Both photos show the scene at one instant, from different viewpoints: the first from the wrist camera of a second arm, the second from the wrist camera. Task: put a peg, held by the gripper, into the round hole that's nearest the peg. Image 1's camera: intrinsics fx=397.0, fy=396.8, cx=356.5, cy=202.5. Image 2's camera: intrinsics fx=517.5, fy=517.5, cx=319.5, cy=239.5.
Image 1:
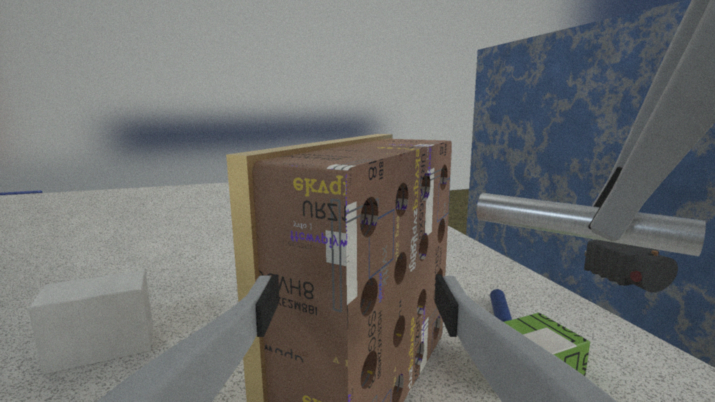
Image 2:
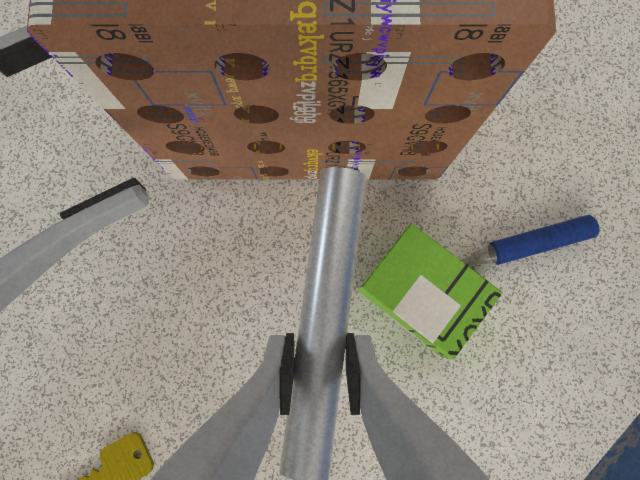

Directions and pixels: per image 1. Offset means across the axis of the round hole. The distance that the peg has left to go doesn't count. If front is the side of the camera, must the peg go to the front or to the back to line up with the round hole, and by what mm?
To the back, 3 mm.
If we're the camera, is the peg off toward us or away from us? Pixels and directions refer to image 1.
toward us
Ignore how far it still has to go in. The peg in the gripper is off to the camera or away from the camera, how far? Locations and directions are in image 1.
To the camera, 3 mm.
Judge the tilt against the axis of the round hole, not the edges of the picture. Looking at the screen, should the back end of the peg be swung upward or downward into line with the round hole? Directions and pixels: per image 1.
upward
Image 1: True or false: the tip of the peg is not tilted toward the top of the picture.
False
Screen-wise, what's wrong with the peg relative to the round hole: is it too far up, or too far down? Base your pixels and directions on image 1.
It's too far down on the screen.
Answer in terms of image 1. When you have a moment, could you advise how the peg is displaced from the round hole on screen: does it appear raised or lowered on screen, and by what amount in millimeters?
Lowered, 7 mm
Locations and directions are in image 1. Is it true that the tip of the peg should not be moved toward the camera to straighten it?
No
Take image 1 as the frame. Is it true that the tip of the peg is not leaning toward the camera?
Yes
